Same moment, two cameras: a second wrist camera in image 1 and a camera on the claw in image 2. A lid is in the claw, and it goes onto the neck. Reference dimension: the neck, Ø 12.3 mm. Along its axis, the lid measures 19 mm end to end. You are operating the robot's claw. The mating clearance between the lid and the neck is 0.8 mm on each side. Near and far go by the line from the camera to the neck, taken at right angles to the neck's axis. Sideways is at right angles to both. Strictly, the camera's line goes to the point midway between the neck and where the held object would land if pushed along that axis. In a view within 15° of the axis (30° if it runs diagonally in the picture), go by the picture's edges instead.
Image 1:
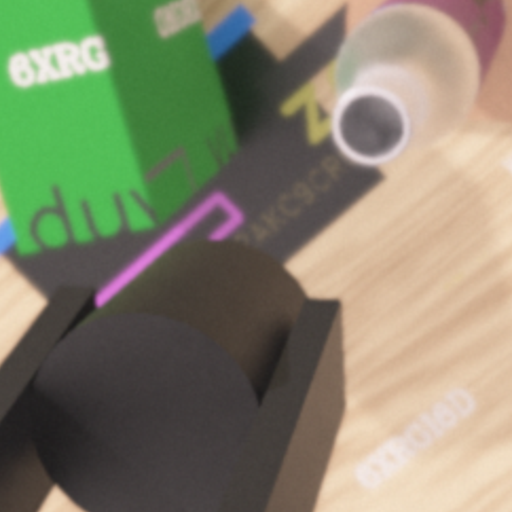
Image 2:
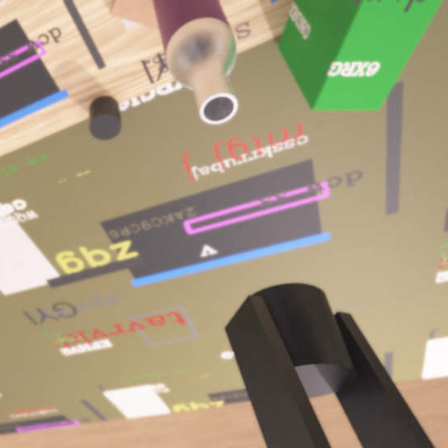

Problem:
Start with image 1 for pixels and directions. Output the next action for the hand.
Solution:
It's lined up and straight, so push it straight on.
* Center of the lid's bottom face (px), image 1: [221, 333]
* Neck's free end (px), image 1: [371, 126]
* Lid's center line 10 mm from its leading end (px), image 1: [184, 378]
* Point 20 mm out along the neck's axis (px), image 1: [345, 162]
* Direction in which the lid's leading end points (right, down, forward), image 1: [0.07, -0.20, 0.98]
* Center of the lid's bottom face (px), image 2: [281, 304]
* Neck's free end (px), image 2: [218, 109]
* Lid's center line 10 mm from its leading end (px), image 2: [294, 343]
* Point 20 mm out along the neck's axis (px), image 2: [230, 146]
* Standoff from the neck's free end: 77.4 mm
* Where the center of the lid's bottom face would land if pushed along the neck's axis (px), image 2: [218, 109]
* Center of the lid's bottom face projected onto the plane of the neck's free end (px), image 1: [371, 126]
